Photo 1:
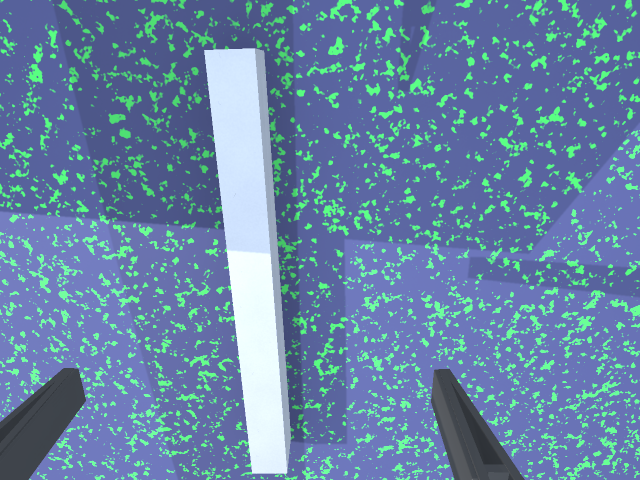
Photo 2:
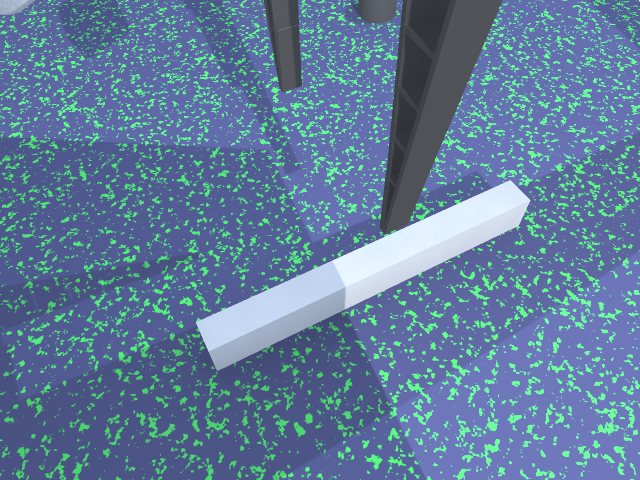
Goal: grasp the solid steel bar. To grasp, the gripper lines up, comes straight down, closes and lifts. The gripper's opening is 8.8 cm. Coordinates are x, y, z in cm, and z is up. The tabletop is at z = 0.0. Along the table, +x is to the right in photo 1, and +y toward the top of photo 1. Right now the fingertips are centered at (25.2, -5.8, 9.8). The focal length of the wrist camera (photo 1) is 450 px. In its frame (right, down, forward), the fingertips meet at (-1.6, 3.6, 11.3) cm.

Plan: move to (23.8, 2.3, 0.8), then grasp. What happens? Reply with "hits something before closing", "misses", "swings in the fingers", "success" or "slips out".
swings in the fingers

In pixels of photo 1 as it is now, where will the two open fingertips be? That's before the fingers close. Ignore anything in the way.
(128, 48) and (362, 45)

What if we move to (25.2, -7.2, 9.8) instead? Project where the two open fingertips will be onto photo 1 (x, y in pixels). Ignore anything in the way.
(92, 427) and (427, 429)

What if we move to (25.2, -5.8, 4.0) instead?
(162, 282) and (398, 281)
